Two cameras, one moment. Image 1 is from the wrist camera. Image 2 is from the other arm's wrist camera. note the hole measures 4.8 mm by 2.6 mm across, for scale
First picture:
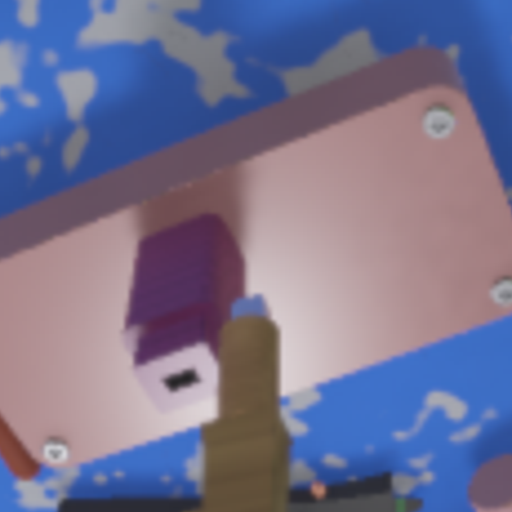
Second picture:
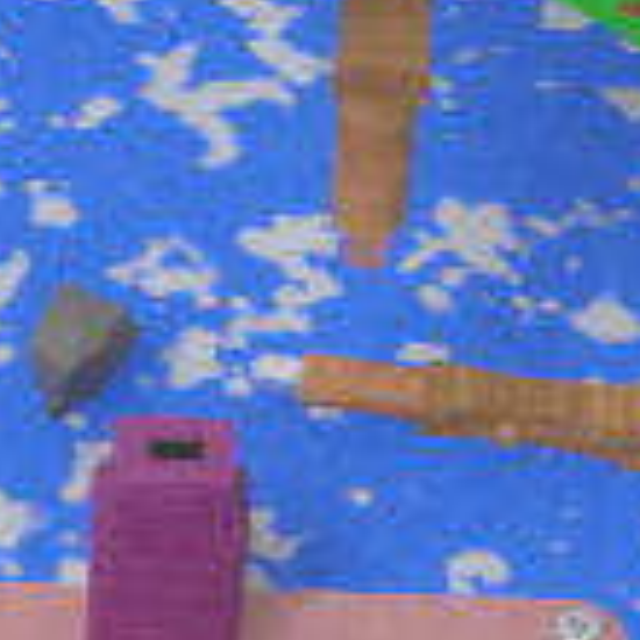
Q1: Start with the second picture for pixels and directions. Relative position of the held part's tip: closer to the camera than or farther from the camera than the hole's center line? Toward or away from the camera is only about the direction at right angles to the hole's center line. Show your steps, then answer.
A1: The second picture: leading end at [363, 263], hole at [175, 449]
The first picture: leading end at [251, 300], hole at [181, 380]
Let g be the gap along the axis, d the offset away from the second picture's camera, and s the offset to the right in the second picture
s ≈ 15.4 mm
In the second picture it looks 18.4 mm out along the axis: 0.73 g + 0.68 d - 0.03 s = 18.4
In the first picture it looks -10.0 mm out along the axis: 0.64 g - 0.71 d - 0.31 s = -10.0
Solving: g = 10.3 mm, d = 16.7 mm
So: farther
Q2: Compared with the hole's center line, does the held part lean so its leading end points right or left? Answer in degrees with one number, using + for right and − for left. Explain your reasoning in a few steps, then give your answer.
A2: Leading end at [363, 263]
20 mm back along its center line: [379, 90]
If it were straight, that would be at [391, 78]
The difference has a component of 11.1 px left
At about 11.64 px/mm, that's 11.1 / 11.64 = 1.0 mm
Its tail end leans asin(1.0 / 20) = 3° that way, so its leading end points right
So: 3
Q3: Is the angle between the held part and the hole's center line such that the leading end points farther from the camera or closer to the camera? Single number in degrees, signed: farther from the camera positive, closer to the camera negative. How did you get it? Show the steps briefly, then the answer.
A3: Leading end at [363, 263]
20 mm back along its center line: [379, 90]
If it were straight, that would be at [391, 78]
The difference has a component of 12.0 px closer to the camera
At about 6.73 px/mm, that's 12.0 / 6.73 = 1.8 mm
Its tail end leans asin(1.8 / 20) = 5° that way, so its leading end points farther from the camera
So: 5
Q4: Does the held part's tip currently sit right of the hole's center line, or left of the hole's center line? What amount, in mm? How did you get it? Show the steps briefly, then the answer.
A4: Leading end at [363, 263], hole at [175, 449]
Gap along the axis ≈ 10.3 mm
Pushed straight in, it lands at [351, 349]
Its miss has a component of 163.3 px right
Scale that way ≈ 10.62 px/mm
Offset = 163.3 / 10.62 = 15.4 mm
So: 15.4 mm right
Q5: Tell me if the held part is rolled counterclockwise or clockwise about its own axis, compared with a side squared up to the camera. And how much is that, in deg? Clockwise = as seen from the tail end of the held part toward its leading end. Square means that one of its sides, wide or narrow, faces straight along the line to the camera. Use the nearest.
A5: Hard to tell from this view: somewhere between 22 degrees clockwise and 22 degrees counterclockwise. I'd look again from closer, or from another side.
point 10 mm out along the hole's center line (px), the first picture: [177, 429]
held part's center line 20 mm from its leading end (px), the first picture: [247, 425]
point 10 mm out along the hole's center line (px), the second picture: [181, 366]
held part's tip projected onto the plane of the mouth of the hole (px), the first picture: [251, 252]
